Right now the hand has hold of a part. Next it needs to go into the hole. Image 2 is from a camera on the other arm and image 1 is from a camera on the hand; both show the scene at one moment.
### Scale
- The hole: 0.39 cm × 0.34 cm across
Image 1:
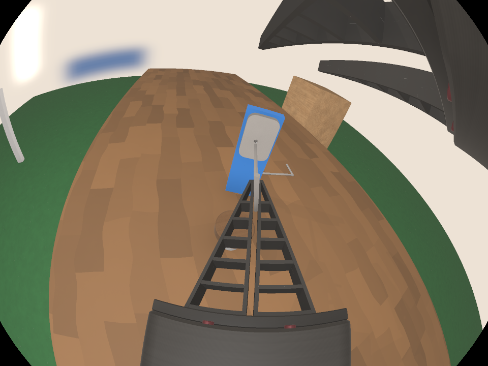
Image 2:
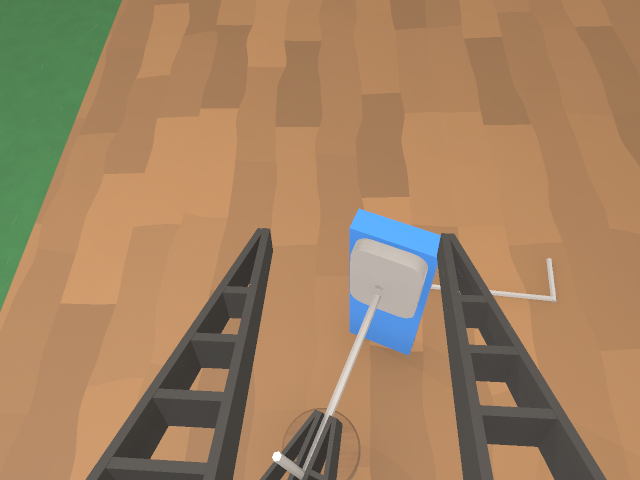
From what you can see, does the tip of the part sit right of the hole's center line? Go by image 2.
Yes

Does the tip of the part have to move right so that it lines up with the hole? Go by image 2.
No

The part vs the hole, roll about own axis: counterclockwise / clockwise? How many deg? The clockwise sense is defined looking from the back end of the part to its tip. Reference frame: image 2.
Unclear from this view: probably between 2° counterclockwise and 64° counterclockwise. A closer look or another angle would help.

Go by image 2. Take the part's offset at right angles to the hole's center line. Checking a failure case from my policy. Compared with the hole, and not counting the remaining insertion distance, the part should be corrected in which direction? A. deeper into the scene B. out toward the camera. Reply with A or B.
B

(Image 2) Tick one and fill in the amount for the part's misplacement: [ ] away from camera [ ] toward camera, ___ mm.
Away from camera, 2 mm
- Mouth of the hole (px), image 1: (255, 141)
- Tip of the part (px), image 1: (255, 144)
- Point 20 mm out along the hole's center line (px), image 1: (255, 151)
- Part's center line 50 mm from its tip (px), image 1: (255, 177)
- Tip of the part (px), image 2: (377, 295)
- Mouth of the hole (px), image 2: (378, 288)
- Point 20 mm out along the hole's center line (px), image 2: (362, 326)
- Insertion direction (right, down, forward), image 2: [0.41, -0.78, 0.47]
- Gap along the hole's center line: 2 mm
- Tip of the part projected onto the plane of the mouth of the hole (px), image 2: (379, 290)
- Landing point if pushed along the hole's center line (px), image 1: (255, 143)

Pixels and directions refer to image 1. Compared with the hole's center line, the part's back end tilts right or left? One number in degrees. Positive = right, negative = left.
1
